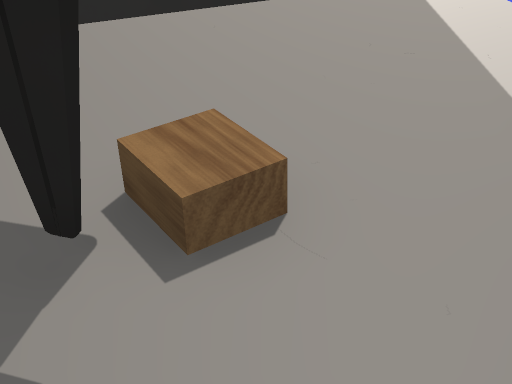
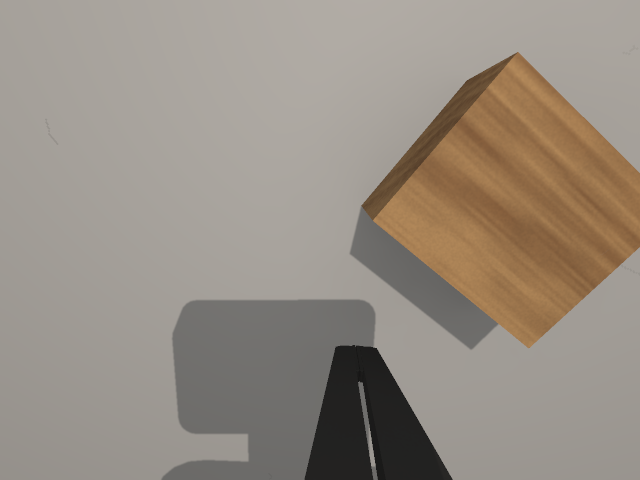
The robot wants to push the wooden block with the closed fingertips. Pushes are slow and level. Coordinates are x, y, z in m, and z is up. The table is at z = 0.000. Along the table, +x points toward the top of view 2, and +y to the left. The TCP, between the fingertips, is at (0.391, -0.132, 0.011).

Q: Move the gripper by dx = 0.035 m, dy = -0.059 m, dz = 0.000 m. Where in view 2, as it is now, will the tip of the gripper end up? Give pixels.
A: (534, 257)

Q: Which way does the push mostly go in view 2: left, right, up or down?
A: right

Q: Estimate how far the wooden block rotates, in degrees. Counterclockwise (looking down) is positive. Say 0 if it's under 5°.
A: 35
